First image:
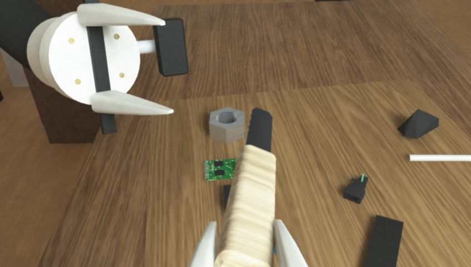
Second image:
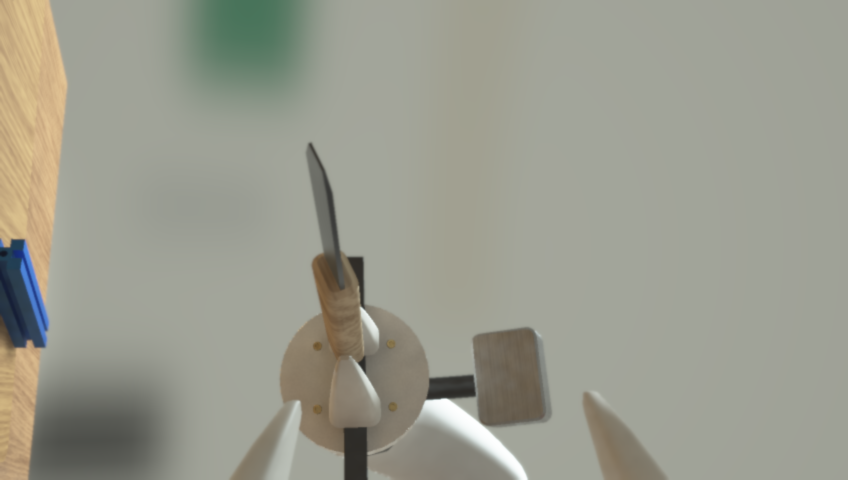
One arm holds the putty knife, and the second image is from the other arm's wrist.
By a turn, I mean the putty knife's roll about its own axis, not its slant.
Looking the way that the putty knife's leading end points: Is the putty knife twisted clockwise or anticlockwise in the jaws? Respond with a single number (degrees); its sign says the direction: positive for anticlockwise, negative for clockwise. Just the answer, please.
-23

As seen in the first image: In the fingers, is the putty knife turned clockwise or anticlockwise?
clockwise

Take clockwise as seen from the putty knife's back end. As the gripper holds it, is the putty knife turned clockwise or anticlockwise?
clockwise
